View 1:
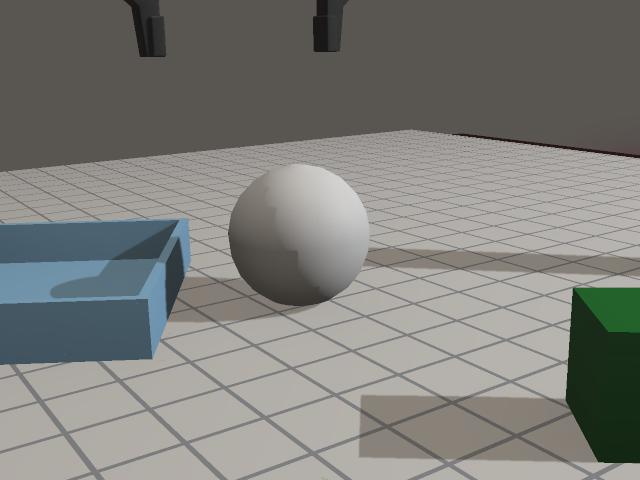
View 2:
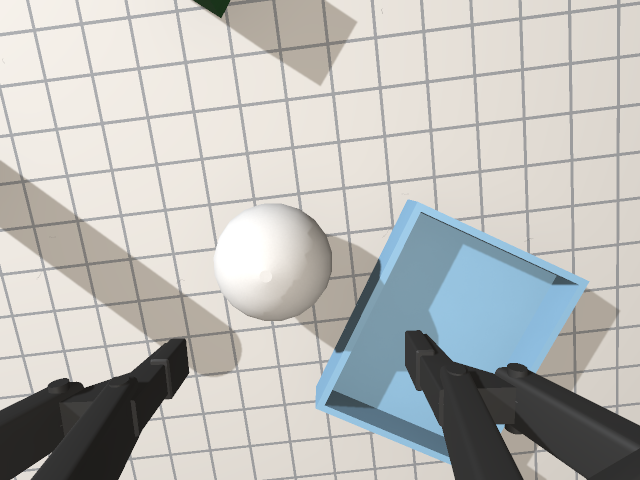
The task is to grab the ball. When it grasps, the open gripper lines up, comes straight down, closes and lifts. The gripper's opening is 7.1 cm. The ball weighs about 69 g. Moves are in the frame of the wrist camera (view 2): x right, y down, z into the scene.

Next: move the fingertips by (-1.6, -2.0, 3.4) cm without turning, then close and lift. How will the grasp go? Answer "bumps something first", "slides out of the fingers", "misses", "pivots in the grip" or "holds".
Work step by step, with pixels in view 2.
Open fingertips: (179, 284) and (349, 278)
Their height above the table: 7.0 cm
Way in: clear.
Between the pads: nothing. They close 0.9 cm short of it.
Answer: misses
